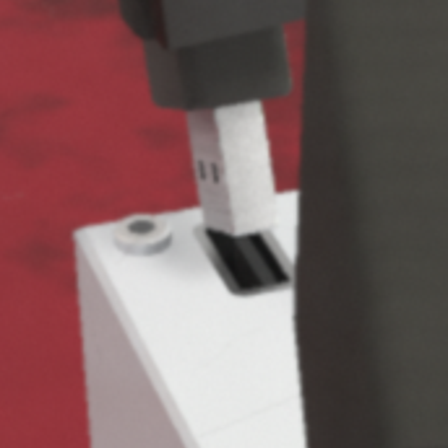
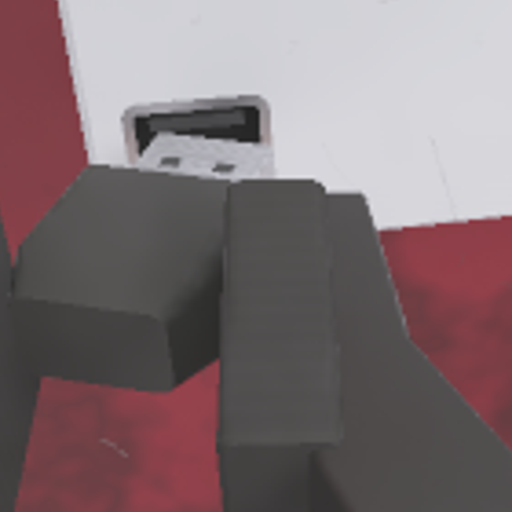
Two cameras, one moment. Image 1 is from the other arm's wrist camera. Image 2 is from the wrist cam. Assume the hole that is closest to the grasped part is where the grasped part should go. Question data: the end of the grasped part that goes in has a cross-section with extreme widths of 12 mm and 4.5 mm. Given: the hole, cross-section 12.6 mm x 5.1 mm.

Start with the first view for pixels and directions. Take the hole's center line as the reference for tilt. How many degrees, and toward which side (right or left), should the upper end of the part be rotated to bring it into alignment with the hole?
7° to the right
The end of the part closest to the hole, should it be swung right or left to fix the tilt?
It should be swung left.
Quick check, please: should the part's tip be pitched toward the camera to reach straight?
No
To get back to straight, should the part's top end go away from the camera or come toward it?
Toward
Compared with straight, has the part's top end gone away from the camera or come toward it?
Away
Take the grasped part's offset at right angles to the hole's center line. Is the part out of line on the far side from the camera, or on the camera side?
On the camera side, 1.7 mm.
